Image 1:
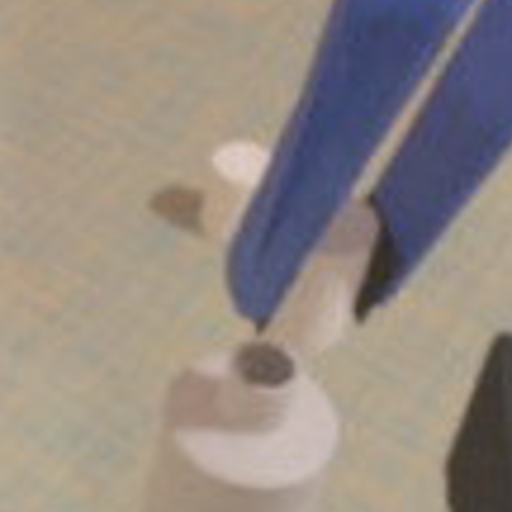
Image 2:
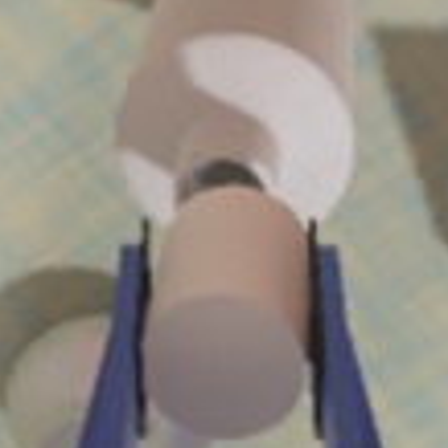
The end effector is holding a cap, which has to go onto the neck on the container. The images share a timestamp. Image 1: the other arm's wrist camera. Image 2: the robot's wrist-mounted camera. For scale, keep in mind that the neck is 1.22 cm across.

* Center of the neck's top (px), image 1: (266, 365)
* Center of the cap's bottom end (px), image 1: (294, 315)
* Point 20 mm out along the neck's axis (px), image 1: (292, 279)
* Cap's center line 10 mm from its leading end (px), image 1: (308, 270)
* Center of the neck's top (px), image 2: (224, 198)
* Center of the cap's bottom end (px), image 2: (237, 250)
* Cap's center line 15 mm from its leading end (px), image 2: (226, 331)
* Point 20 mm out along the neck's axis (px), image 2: (208, 295)
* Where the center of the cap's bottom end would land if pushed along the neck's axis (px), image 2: (244, 198)
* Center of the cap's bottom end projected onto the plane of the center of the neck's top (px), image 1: (279, 362)
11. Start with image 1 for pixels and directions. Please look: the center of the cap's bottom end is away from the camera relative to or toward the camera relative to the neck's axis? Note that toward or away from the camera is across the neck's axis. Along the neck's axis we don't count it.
Away
